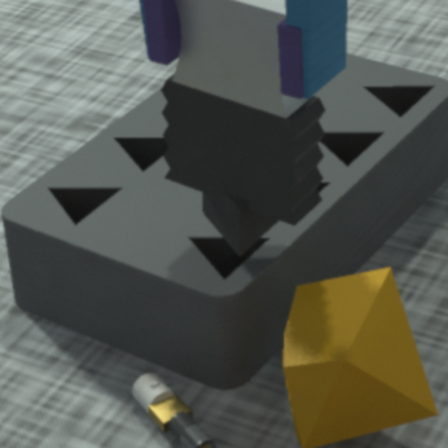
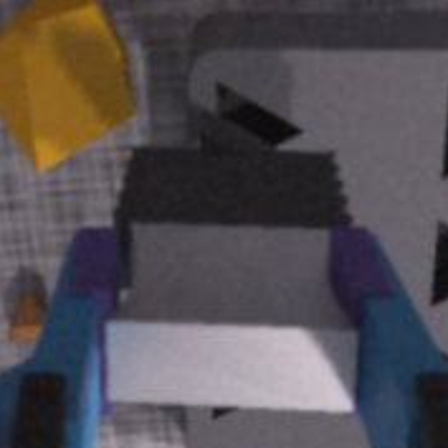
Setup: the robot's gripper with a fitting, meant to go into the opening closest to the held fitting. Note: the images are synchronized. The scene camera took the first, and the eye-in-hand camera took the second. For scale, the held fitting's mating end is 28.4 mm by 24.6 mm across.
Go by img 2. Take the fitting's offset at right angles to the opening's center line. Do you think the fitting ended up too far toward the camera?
No

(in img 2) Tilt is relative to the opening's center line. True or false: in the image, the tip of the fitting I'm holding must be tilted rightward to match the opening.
False

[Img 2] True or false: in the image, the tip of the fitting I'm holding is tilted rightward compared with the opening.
True

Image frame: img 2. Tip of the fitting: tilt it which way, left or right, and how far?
1.9° to the left

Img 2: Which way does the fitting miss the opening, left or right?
left

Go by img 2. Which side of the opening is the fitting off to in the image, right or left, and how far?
Left, 4.3 mm
